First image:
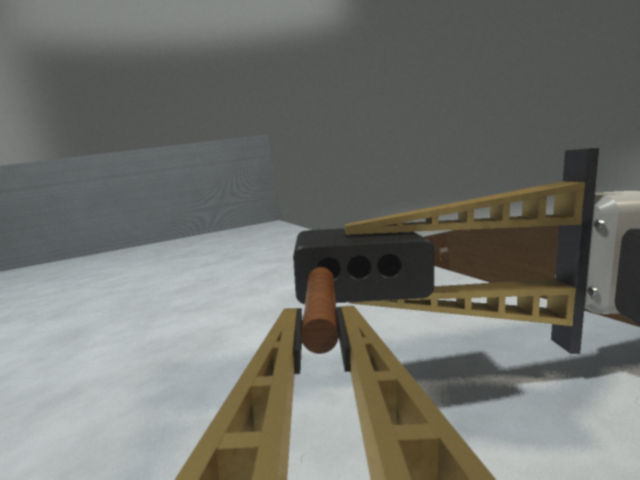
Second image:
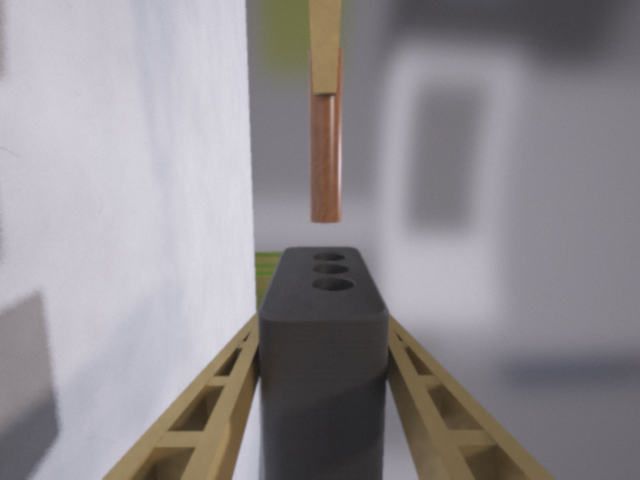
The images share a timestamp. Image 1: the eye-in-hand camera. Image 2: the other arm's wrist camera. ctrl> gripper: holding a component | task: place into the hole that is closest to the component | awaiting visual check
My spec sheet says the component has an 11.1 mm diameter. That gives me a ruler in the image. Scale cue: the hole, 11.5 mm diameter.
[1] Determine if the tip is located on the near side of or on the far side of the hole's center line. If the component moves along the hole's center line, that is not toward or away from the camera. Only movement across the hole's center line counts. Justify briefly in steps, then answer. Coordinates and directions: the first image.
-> The first image: tip at [321, 279], hole at [328, 269]
The second image: tip at [325, 221], hole at [329, 256]
Let g be the gap along the axis, d the offset away from the first image's camera, and s the offset to the right in the first image
s ≈ -4.3 mm
In the first image it looks 3.8 mm out along the axis: 0.27 g + 0.96 d + 0.04 s = 3.8
In the second image it looks 12.4 mm out along the axis: 0.97 g - 0.03 d - 0.25 s = 12.4
Solving: g = 11.7 mm, d = 0.8 mm
Answer: far side
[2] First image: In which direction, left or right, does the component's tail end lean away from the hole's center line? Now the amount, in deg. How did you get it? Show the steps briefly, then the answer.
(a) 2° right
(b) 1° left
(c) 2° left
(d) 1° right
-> Tip at [321, 279]
50 mm back along its center line: [319, 327]
If it were straight, that would be at [325, 326]
The difference has a component of 6.0 px left
At about 3.24 px/mm, that's 6.0 / 3.24 = 1.9 mm
Its tail end leans asin(1.9 / 50) = 2° that way, so its tip points right
Answer: c
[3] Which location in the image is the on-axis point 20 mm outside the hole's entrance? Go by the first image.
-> [331, 281]
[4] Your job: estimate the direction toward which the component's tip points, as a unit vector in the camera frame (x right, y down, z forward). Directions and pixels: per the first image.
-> [0.01, -0.19, 0.98]
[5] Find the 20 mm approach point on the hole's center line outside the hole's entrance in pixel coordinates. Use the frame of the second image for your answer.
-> [329, 199]
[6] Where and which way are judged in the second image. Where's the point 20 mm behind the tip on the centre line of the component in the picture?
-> [325, 163]
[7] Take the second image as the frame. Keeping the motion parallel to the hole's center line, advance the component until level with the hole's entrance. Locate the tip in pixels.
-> [325, 253]
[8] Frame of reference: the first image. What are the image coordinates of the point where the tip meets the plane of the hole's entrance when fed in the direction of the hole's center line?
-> [320, 272]
